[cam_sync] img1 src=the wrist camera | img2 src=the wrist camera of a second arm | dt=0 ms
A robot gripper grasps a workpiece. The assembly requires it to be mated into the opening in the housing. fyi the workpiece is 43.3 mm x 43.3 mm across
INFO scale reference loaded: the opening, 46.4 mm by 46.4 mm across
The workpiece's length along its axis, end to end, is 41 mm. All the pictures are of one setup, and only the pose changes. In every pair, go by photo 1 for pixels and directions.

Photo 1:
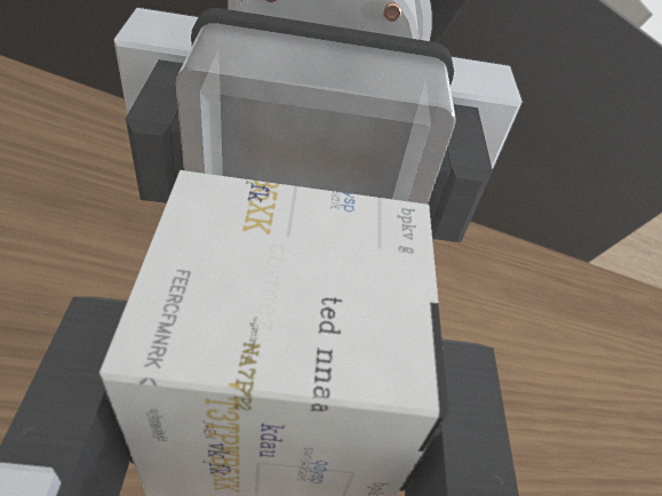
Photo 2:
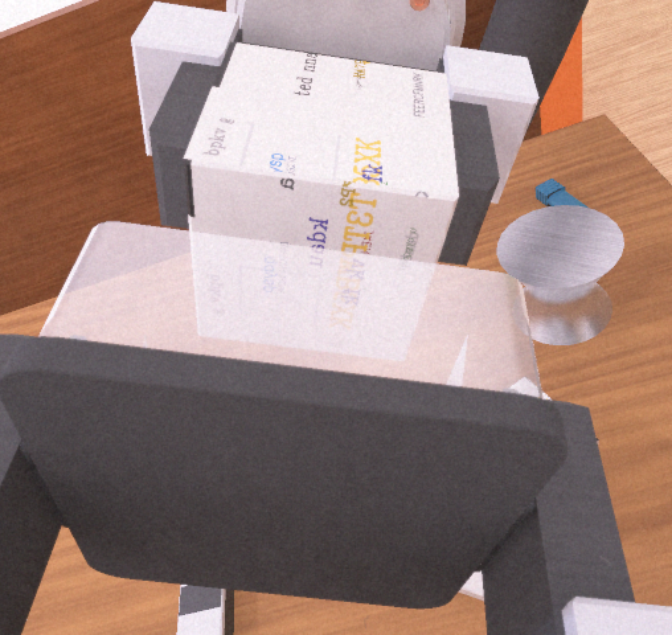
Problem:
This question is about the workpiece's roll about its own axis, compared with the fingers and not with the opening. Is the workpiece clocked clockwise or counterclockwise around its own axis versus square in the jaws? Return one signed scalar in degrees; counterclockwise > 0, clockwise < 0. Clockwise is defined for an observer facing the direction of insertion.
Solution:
0
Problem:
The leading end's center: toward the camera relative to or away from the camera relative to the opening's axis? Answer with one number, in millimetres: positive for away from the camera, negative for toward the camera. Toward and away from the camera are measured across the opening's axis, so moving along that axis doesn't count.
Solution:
0.0
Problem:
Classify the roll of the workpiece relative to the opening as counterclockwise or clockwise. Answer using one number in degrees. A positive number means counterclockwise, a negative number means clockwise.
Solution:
0

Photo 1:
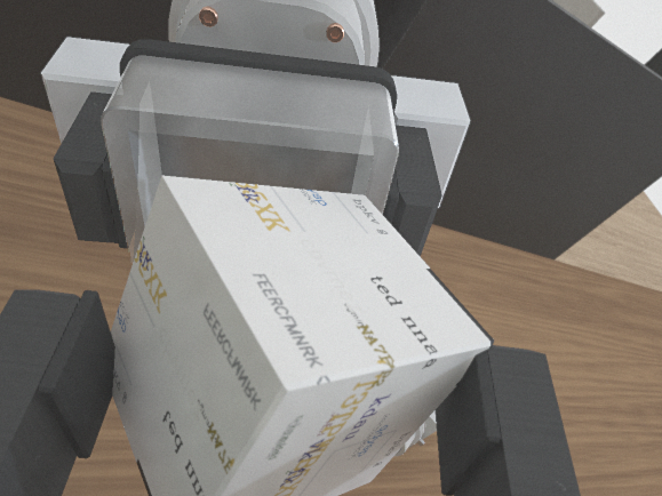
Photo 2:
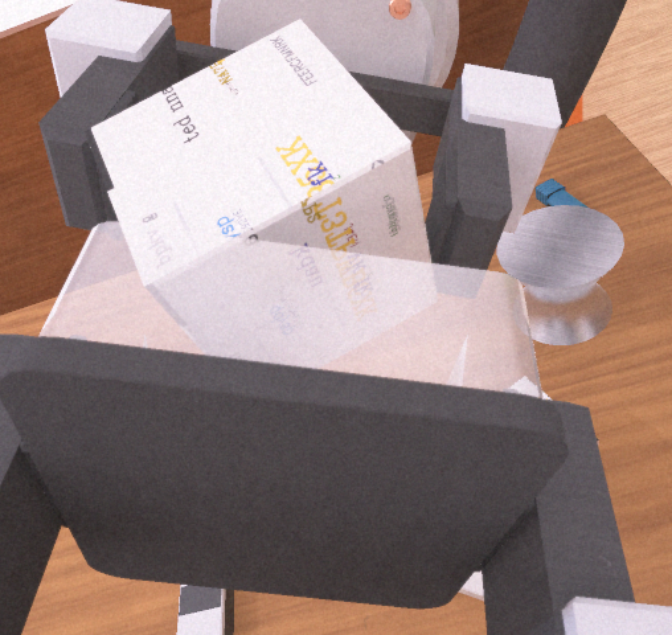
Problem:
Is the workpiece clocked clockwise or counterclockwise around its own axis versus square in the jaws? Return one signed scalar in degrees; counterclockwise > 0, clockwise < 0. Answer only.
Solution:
-22
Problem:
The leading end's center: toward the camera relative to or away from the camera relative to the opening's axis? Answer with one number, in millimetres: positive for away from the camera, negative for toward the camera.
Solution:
-2.4
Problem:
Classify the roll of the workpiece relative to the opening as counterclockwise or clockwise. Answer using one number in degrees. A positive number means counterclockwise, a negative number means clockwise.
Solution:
-22

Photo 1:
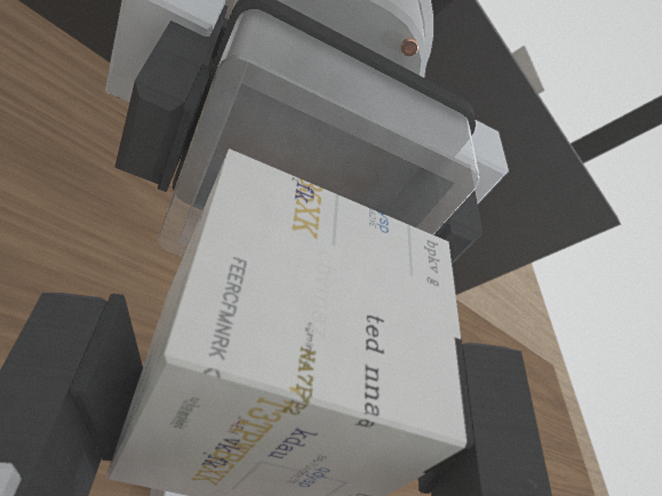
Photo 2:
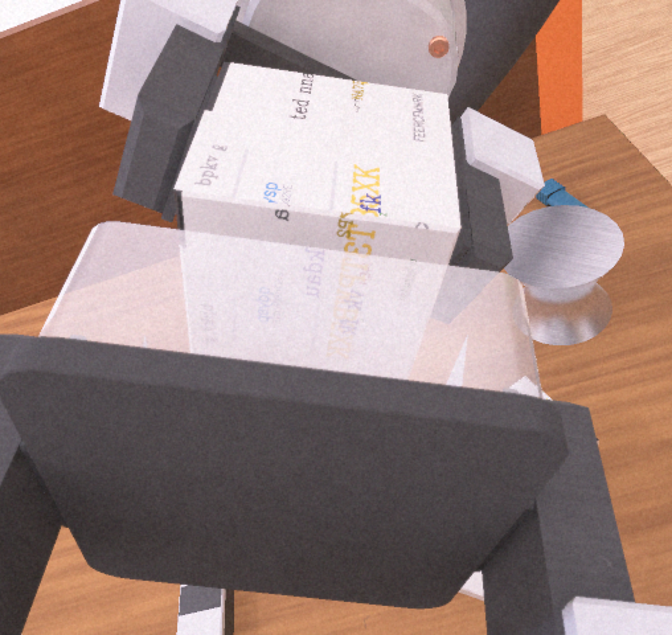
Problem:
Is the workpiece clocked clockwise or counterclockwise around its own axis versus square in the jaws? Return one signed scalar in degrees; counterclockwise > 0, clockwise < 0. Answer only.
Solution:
-19
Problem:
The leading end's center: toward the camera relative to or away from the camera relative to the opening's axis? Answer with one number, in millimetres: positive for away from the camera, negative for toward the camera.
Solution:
0.7
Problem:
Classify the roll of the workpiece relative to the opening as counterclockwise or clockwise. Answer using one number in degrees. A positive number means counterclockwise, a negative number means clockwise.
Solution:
0

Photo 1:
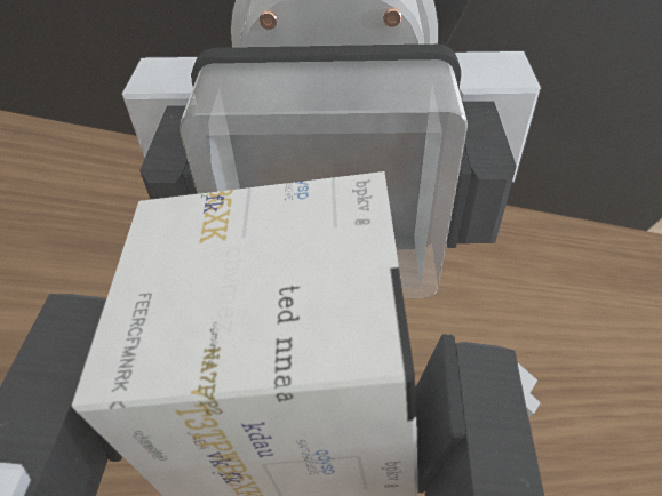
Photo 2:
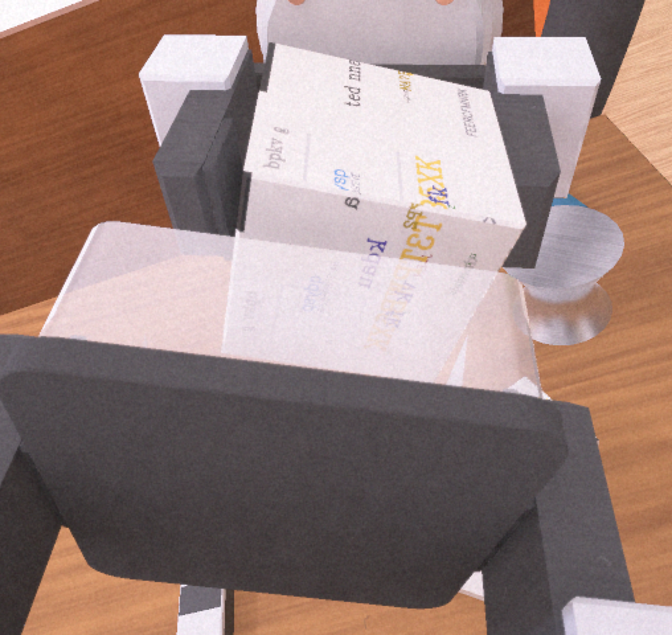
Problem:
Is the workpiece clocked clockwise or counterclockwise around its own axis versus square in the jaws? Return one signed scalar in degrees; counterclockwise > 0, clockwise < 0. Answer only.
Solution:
15
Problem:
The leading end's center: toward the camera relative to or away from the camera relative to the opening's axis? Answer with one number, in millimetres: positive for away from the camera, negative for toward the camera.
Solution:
-1.3
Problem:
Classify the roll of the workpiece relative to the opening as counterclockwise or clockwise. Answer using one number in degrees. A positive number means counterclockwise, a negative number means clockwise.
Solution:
6

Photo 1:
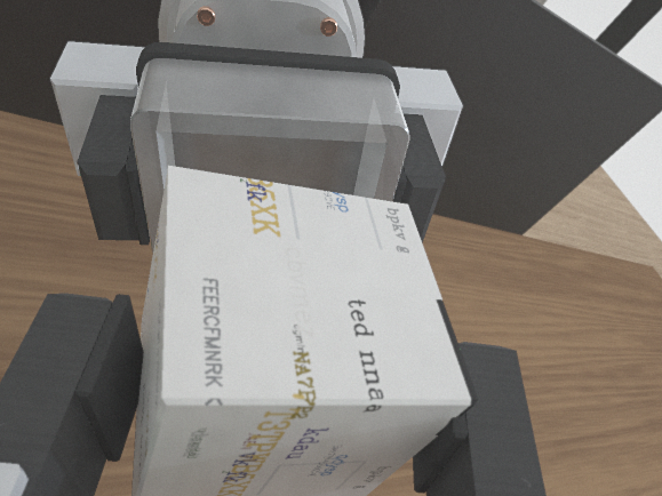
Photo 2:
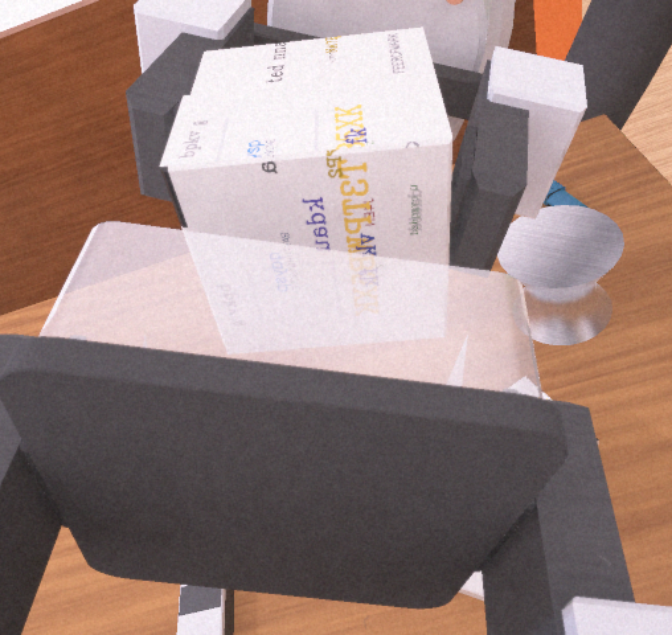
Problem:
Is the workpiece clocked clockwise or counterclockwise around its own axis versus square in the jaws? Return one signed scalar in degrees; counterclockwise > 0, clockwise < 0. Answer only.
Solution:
-13
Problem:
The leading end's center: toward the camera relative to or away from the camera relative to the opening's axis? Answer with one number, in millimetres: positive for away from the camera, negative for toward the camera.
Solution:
-6.4
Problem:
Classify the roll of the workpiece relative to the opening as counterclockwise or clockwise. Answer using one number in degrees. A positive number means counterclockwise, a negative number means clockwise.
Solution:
-13
